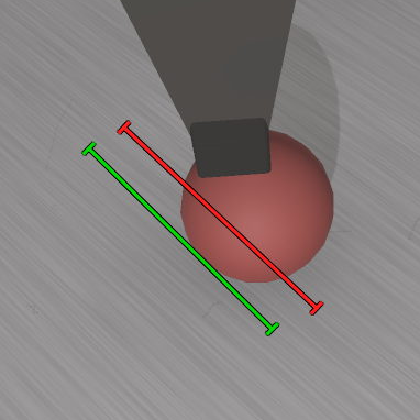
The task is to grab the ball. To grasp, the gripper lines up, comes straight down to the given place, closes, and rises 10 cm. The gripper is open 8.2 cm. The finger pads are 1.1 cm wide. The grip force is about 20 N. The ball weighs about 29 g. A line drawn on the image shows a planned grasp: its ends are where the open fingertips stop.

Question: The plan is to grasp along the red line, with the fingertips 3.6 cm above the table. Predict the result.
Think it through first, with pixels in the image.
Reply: Open fingertips: (123, 127) and (316, 308)
Way in: clear.
The fingers overlap it by 0.7 cm from their tips.
They meet a corner or a slope.
That's too steep for friction to hold.
Answer: It slips out of the fingers as they lift.
